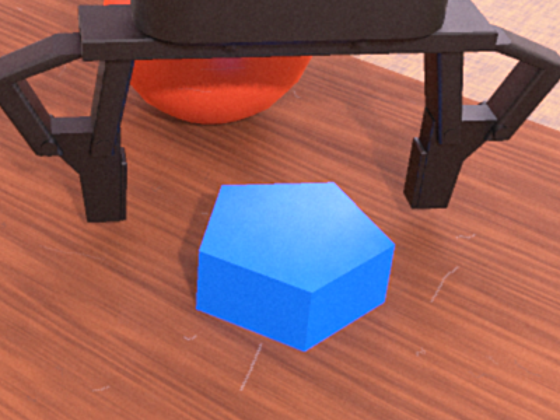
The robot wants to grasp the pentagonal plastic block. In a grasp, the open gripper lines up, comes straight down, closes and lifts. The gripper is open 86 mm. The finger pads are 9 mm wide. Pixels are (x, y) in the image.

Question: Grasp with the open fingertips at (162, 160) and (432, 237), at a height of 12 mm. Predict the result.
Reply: It slips out as the fingers close.
